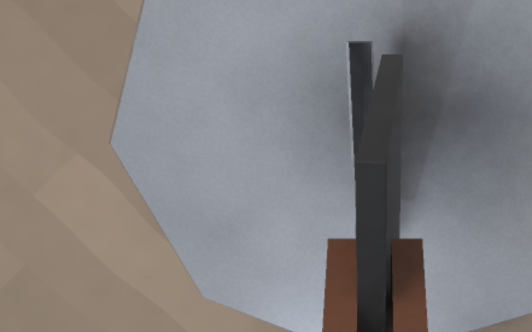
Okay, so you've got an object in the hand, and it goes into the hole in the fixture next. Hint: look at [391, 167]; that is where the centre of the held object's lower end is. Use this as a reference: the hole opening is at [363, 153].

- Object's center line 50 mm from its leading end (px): [374, 289]
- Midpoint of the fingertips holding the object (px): [375, 264]
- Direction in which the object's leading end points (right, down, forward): [0.08, -0.39, 0.92]
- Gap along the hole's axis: 9.8 mm
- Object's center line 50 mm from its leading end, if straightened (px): [367, 280]
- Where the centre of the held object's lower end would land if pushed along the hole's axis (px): [394, 152]
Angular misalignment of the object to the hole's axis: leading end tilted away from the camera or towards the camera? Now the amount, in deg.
Towards, 1.6°
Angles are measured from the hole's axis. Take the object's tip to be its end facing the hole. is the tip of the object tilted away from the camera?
no
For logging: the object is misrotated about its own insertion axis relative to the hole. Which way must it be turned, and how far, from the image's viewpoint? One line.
counterclockwise 2.0 degrees
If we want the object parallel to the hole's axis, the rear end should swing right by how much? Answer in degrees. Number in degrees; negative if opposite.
-1.9
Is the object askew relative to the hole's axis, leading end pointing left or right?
Left
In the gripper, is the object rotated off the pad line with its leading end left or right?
Right
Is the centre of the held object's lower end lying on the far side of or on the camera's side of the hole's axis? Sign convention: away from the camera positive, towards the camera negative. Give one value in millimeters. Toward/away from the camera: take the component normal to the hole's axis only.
-2.5
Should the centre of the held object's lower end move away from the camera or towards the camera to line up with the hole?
Away
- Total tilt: 2.5°
